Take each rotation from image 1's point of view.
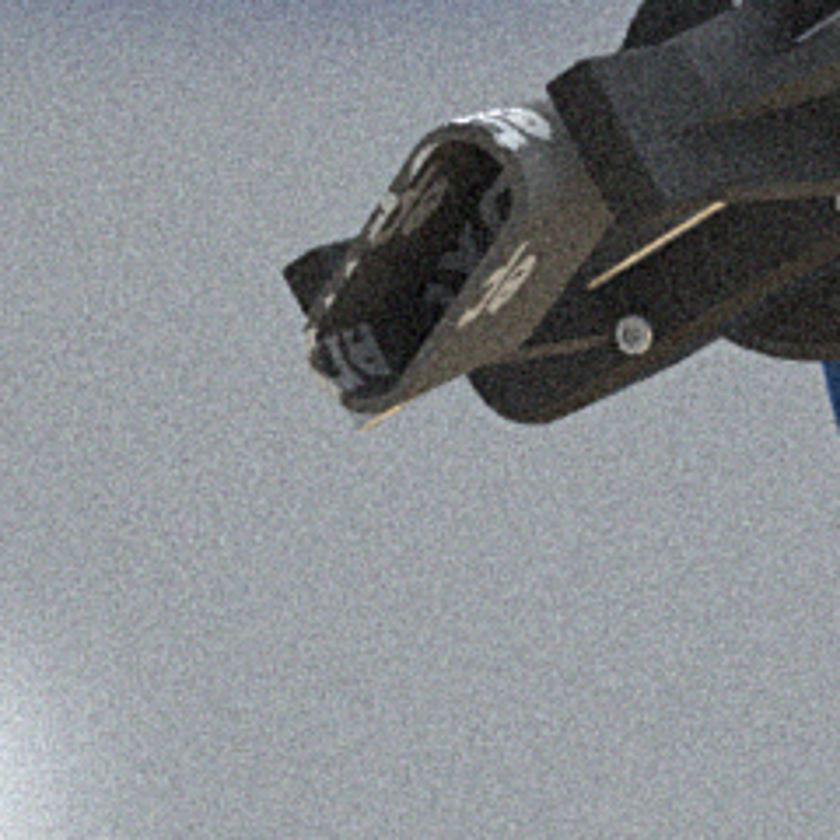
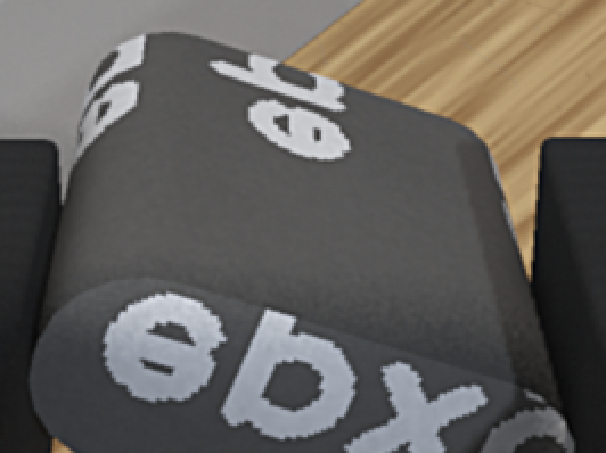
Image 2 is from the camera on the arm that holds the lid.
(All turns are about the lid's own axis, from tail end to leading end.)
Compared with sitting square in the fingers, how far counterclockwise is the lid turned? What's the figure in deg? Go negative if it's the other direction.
21
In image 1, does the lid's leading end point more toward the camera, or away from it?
toward
